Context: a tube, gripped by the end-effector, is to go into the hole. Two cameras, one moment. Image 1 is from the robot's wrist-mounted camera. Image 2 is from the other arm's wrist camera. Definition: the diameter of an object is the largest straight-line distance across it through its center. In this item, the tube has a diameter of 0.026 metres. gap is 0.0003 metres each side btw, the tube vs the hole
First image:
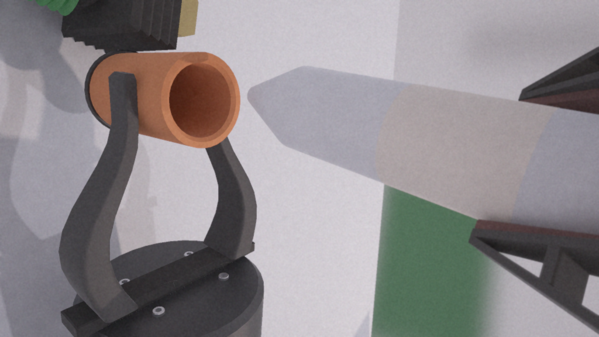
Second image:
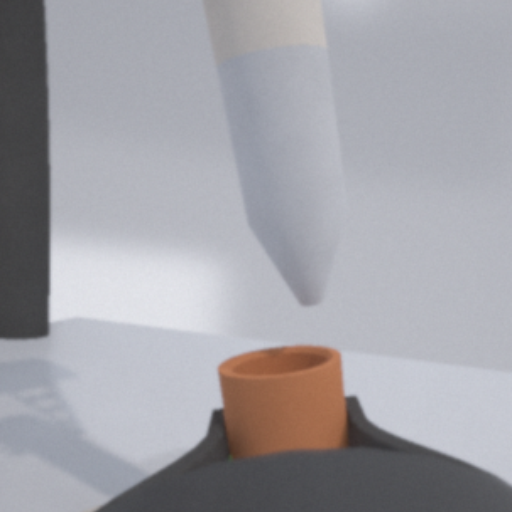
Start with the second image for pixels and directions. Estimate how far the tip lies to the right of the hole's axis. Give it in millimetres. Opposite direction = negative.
+10

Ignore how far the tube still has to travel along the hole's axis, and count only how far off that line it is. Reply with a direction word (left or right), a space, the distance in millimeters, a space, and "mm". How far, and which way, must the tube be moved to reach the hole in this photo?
left 10 mm

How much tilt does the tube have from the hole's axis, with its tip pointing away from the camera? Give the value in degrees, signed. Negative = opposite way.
+6.5

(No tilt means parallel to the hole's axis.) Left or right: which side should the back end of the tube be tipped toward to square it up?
Right

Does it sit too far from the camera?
Yes.

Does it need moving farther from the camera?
No.
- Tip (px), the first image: x=254, y=95
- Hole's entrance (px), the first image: x=204, y=101
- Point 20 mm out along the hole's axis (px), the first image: x=242, y=105
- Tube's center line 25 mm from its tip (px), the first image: x=306, y=109
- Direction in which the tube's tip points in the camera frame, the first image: [-0.72, -0.30, 0.62]
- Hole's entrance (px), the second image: x=279, y=359
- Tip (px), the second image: x=311, y=302
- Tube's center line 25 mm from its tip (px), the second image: x=296, y=209
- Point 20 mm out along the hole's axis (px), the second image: x=271, y=287
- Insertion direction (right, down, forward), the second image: [0.09, 0.96, 0.25]
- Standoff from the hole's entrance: 14 mm
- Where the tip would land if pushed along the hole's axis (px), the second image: x=316, y=353
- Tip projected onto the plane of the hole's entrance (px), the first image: x=227, y=92
